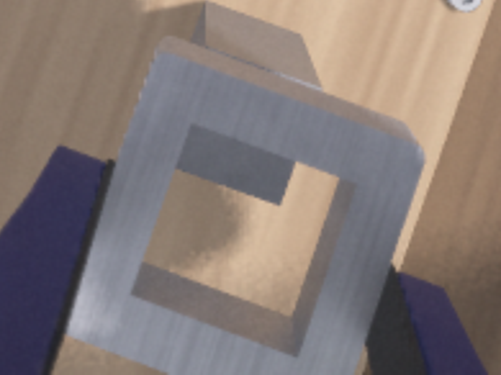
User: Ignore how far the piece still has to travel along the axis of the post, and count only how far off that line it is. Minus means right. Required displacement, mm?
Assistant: -1 mm
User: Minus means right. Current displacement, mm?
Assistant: 1 mm
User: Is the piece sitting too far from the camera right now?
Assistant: Yes
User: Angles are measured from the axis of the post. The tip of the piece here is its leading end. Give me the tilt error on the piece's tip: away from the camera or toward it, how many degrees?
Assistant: Away from the camera, 3°
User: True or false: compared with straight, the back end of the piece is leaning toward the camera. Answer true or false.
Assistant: true
